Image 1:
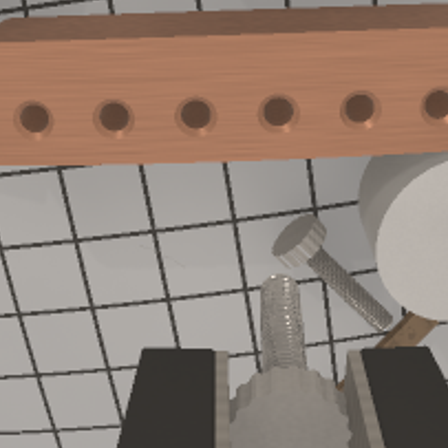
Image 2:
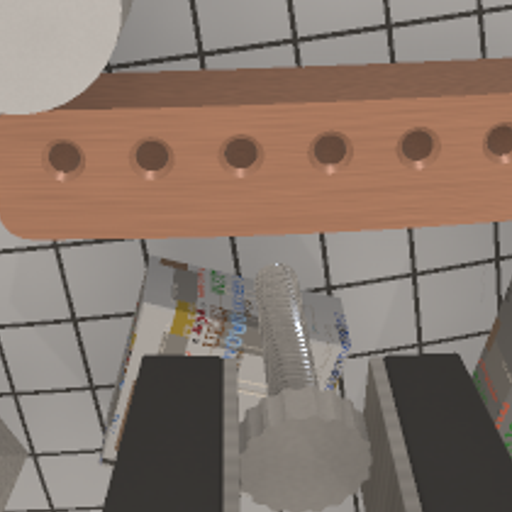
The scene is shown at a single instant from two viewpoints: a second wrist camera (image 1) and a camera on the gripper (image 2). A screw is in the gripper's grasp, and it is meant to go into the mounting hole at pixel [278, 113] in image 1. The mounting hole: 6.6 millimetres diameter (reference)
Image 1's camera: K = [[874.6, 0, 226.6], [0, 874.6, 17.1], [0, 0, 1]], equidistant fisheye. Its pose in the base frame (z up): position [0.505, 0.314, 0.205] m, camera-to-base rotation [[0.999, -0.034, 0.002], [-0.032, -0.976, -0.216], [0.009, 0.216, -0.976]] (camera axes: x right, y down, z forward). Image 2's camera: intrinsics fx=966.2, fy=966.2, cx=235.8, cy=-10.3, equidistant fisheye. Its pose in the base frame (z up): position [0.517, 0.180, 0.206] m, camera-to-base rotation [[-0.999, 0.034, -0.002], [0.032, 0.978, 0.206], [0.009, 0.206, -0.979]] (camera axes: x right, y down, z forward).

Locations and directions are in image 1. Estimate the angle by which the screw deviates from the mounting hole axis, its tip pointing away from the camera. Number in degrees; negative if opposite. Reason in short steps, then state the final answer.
Tip at (279, 290)
30 mm back along its center line: (286, 401)
If it were straight, that would be at (294, 410)
The difference has a component of 10.2 px closer to the camera
At about 6.27 px/mm, that's 10.2 / 6.27 = 1.6 mm
Its back end leans asin(1.6 / 30) = 3° that way, so its tip points farther from the camera
Final answer: 3

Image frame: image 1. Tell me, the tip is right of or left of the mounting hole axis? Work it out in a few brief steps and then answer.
Tip at (279, 290), mounting hole at (278, 113)
Gap along the axis ≈ 63.6 mm
Pushed straight in, it lands at (260, 143)
Its miss has a component of 22.5 px left
Scale that way ≈ 4.58 px/mm
Offset = 22.5 / 4.58 = 4.9 mm
Final answer: Left

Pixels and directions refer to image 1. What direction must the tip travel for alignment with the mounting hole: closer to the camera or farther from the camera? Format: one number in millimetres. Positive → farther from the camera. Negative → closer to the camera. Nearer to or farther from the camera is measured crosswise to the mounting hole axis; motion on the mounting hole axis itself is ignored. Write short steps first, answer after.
Image 1: tip at (279, 290), mounting hole at (278, 113)
Image 2: tip at (275, 280), mounting hole at (241, 156)
Let g be the gap along the axis, d the offset away from image 1's camera, and s the offset to the right in image 1
s ≈ -4.9 mm
In image 1 it looks 26.5 mm out along the axis: 0.33 g + 0.94 d + 0.04 s = 26.5
In image 2 it looks 17.3 mm out along the axis: 0.37 g - 0.92 d + 0.12 s = 17.3
Solving: g = 63.5 mm, d = 6.1 mm
Final answer: -6.1
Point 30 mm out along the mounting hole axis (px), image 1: (289, 166)
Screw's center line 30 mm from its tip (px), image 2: (297, 420)
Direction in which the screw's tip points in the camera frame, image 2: [-0.04, -0.25, 0.97]
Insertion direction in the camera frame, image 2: [-0.01, -0.21, 0.98]
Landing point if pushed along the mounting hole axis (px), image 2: (260, 124)
